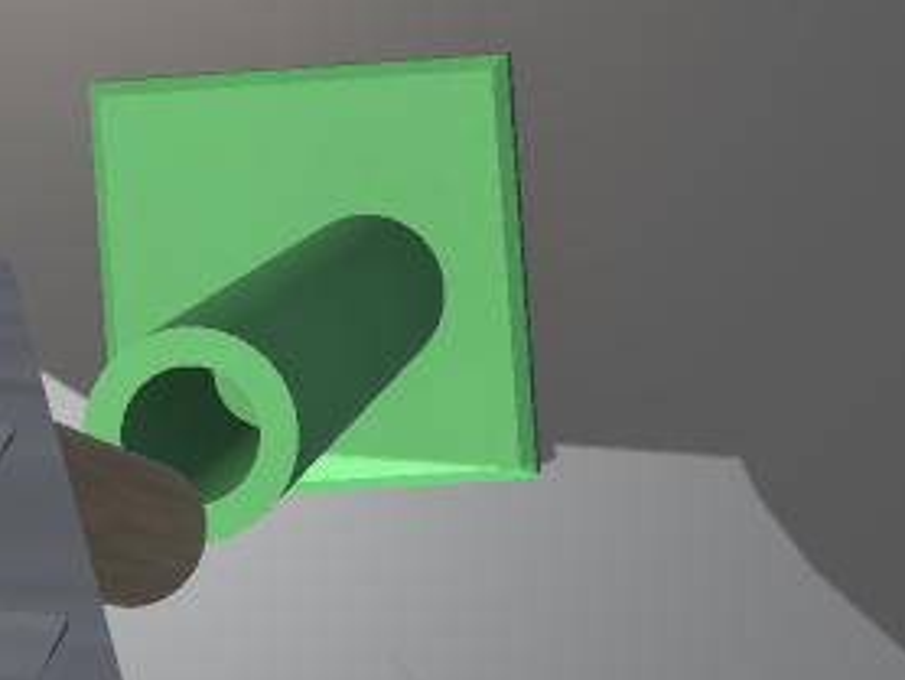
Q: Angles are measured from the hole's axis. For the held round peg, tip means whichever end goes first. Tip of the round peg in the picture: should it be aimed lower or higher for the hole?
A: higher

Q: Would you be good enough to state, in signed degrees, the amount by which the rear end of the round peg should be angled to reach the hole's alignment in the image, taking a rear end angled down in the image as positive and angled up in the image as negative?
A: +19°

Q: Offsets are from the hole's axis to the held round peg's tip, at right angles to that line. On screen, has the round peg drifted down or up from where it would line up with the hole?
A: Down
